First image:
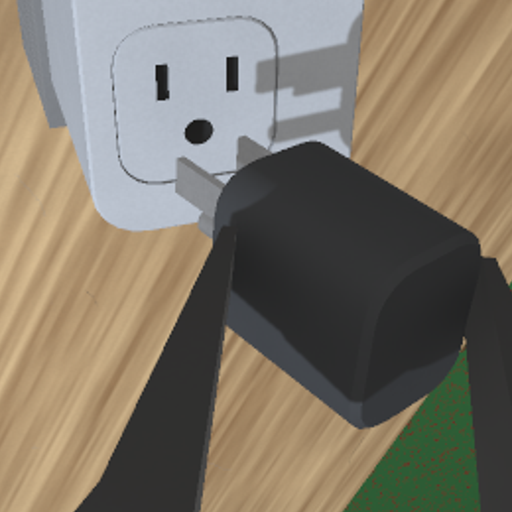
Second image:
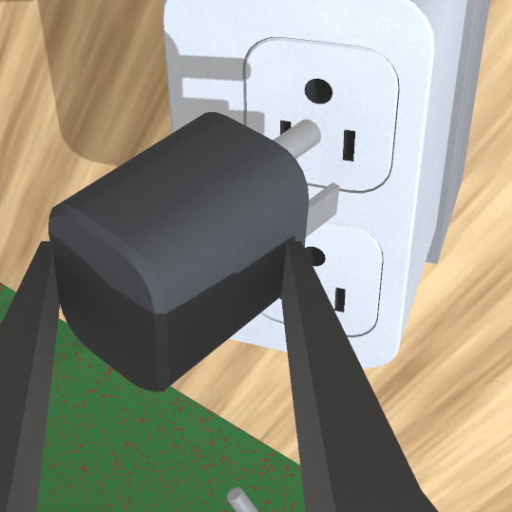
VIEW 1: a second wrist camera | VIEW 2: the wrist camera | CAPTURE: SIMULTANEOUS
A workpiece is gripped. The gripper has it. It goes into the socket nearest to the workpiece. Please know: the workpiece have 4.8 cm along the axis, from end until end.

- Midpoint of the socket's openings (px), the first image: [198, 103]
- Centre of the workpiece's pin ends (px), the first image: [208, 188]
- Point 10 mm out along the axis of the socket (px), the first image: [213, 132]
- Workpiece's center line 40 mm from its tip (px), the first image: [379, 307]
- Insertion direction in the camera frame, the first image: [-0.37, -0.61, 0.70]
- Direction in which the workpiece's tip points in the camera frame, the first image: [-0.71, -0.48, 0.52]
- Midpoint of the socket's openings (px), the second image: [317, 118]
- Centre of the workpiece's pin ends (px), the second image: [309, 158]
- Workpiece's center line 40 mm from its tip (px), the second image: [143, 276]
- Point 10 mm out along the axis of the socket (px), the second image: [303, 146]
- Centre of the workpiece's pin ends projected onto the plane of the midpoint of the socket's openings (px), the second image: [338, 100]
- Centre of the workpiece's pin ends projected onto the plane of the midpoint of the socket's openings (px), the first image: [177, 128]
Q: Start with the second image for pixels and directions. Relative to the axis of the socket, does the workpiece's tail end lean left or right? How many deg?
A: Left, 21°
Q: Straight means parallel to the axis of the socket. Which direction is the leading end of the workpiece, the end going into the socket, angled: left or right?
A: right
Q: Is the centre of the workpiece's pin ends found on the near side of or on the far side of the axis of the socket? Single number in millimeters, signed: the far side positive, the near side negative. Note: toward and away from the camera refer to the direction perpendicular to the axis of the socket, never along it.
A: -5.6
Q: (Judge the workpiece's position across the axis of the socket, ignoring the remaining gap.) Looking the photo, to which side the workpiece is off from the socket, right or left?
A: Right
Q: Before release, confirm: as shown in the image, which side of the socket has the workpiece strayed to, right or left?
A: Right
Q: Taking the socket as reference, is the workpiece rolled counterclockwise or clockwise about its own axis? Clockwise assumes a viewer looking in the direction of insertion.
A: Clockwise
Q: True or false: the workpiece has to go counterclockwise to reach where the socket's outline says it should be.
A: True.
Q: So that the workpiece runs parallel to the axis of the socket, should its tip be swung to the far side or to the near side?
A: Far side
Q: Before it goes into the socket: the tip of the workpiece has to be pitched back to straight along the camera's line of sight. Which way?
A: Away from the lens
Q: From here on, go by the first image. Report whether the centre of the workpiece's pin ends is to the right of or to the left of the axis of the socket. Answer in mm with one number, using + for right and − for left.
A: -5.3
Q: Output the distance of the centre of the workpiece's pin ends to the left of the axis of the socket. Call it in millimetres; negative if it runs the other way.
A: 5.3
